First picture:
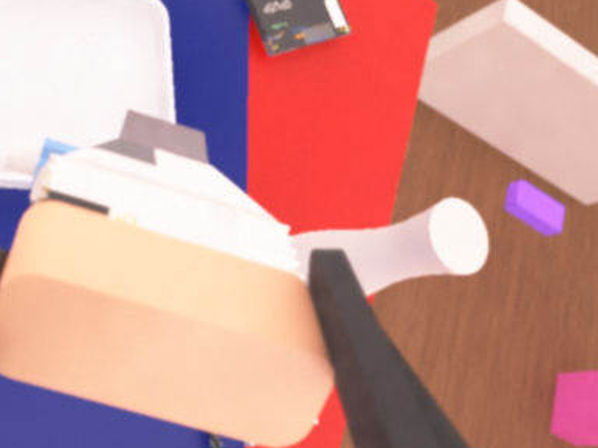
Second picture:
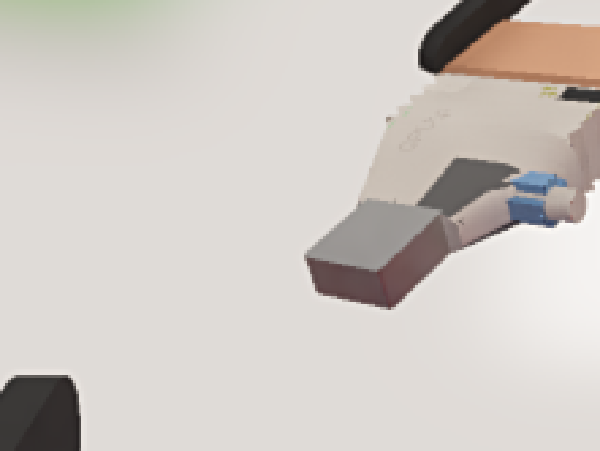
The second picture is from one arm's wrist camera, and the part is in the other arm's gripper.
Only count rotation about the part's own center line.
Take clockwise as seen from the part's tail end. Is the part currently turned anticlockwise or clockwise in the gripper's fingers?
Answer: clockwise
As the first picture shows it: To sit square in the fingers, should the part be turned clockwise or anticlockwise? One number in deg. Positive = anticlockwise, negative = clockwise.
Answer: 19
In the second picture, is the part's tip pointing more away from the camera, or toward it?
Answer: toward
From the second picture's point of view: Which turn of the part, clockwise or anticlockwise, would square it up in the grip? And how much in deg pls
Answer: clockwise, 19°
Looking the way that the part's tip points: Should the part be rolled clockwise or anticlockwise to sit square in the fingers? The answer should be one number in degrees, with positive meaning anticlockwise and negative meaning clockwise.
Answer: 19
